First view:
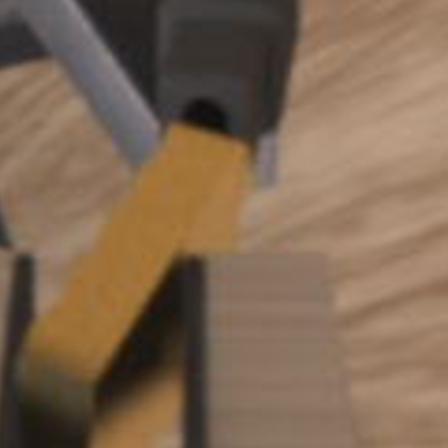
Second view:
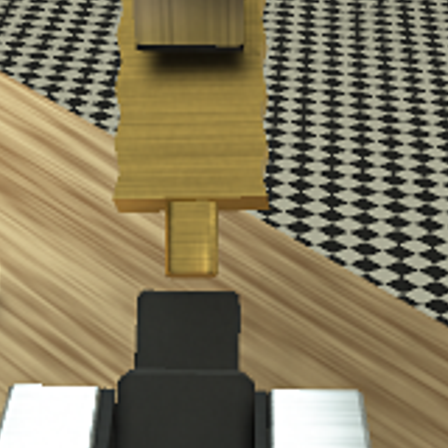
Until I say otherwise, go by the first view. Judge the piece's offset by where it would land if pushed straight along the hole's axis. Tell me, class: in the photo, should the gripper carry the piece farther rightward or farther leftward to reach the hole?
It should carry it farther leftward.

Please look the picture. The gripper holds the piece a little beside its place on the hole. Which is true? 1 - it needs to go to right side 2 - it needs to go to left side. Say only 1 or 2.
2

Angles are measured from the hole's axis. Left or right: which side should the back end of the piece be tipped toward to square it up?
Right

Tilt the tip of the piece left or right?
Left

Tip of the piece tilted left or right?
Right
